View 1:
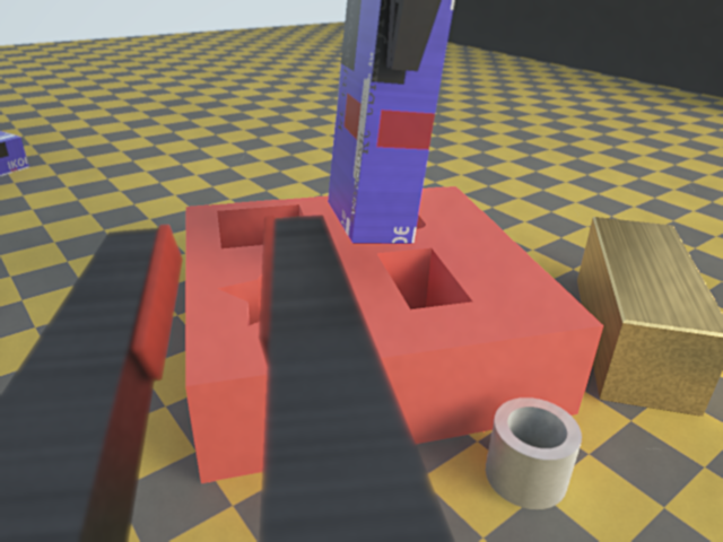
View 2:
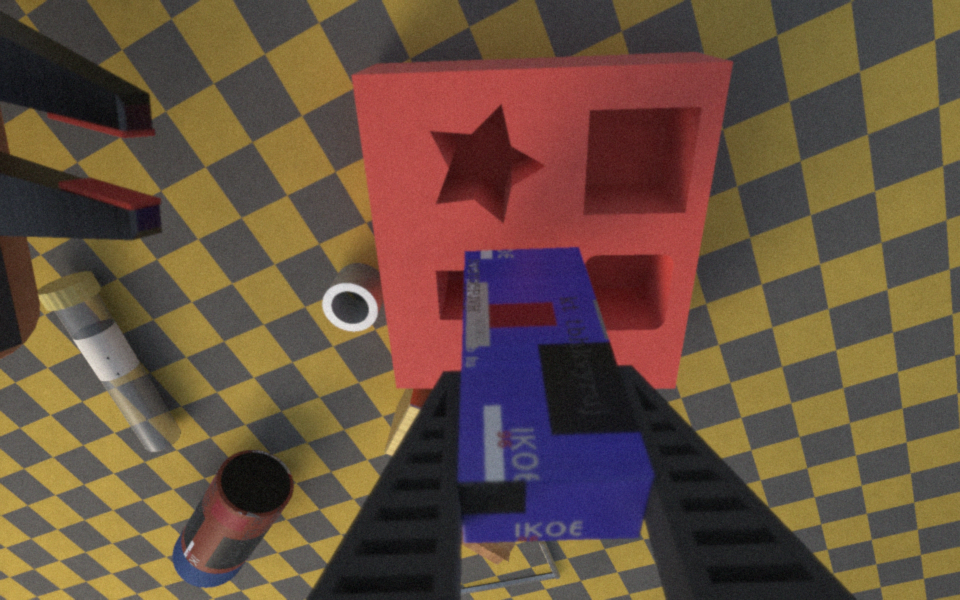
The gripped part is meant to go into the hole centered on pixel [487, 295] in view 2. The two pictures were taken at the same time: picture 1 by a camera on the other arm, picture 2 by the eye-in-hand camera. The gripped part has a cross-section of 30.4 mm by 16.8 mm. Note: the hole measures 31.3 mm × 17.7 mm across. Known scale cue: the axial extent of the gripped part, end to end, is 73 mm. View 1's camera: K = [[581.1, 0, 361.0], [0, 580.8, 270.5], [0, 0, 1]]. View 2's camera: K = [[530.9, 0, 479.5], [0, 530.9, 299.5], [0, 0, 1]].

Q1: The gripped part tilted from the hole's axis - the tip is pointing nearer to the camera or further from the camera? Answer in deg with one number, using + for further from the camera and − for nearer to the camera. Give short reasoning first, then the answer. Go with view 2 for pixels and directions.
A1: If it were straight, the gripped part would be seen about 26° from end-on
It's seen about 33° from end-on
Its tail end leans 33 - 26 = 7° further from the camera, so its tip points nearer to the camera
=> -7
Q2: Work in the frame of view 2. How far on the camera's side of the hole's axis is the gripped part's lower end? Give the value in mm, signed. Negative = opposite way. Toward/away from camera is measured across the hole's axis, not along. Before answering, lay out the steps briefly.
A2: View 2: tip at (521, 274), hole at (487, 295)
View 1: tip at (367, 222), hole at (421, 276)
Let g be the gap along the axis, d the offset away from view 2's camera, and s the offset to the right in view 2
s ≈ 9.8 mm
In view 2 it looks -6.4 mm out along the axis: 0.48 g + 0.88 d - 0.05 s = -6.4
In view 1 it looks 13.6 mm out along the axis: 0.86 g + 0.18 d + 0.47 s = 13.6
Solving: g = 13.4 mm, d = -14.0 mm
=> +14.0
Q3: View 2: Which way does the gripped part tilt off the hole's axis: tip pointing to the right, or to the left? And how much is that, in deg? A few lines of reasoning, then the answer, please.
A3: Tip at (521, 274)
50 mm back along its center line: (539, 408)
If it were straight, that would be at (526, 389)
The difference has a component of 13.8 px to the right
At about 5.1 px/mm, that's 13.8 / 5.1 = 2.7 mm
Its tail end leans asin(2.7 / 50) = 3° that way, so its tip points to the left
=> Left, 3°
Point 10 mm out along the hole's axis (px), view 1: (424, 244)
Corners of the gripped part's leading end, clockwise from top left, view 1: (329, 203), (379, 204), (411, 243), (353, 243)
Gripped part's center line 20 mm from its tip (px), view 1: (376, 152)
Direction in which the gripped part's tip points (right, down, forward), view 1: [-0.11, 0.90, 0.43]
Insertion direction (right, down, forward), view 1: [-0.03, 0.87, 0.50]
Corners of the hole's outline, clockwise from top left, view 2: (435, 270), (538, 269), (537, 319), (439, 320)
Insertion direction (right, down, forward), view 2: [0.05, -0.49, 0.87]
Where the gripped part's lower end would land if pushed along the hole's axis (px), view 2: (520, 254)
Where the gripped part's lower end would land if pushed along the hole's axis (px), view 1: (366, 263)
